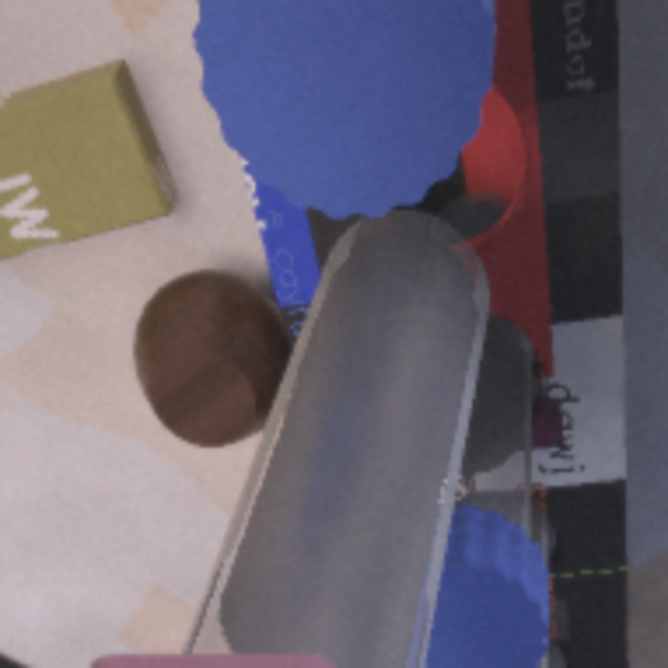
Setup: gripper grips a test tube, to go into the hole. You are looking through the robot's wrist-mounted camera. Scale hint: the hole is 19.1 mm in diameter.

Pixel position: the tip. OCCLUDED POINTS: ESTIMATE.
(406, 294)
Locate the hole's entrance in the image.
(440, 169)
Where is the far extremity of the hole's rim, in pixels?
(428, 255)
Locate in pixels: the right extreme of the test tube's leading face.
(480, 309)
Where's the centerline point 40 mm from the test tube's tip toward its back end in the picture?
(334, 558)
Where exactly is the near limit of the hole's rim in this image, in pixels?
(454, 72)
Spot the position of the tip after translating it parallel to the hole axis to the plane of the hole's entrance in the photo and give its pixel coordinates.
(426, 165)
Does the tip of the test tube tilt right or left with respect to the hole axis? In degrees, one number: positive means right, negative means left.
4
